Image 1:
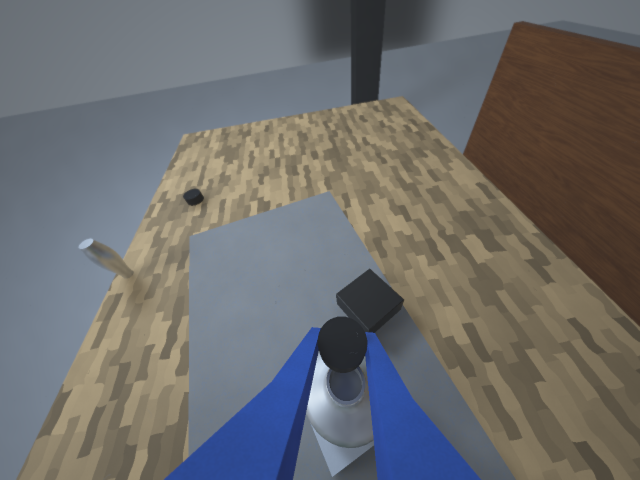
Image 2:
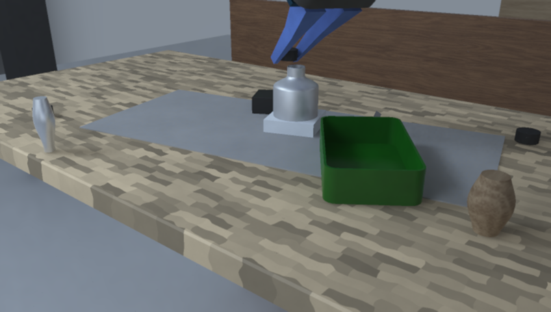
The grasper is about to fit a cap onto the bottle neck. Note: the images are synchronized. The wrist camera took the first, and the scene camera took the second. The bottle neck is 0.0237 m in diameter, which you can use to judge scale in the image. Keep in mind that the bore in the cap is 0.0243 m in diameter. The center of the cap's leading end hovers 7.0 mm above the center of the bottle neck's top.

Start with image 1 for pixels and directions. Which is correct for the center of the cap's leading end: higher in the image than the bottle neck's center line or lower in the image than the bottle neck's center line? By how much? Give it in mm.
higher, 17.2 mm

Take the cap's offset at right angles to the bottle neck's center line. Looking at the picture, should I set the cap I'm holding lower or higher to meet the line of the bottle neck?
lower
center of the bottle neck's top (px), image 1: (345, 381)
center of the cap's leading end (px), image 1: (341, 347)
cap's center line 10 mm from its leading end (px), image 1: (342, 342)
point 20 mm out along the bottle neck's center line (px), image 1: (344, 374)
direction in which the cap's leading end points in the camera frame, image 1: [0.06, 0.60, 0.80]
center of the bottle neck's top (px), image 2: (296, 66)
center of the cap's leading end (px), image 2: (286, 59)
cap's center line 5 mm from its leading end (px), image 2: (287, 55)
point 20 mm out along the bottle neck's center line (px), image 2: (296, 51)
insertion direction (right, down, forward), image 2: [0.00, 0.92, 0.39]
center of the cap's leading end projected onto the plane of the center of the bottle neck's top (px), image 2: (286, 64)
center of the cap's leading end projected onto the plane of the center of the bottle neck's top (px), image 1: (342, 350)

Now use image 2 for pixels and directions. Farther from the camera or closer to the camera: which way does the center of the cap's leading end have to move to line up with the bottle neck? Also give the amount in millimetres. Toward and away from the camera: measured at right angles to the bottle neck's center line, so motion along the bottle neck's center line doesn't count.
closer, 11.6 mm

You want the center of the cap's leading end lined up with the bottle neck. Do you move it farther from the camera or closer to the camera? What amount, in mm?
closer, 11.6 mm
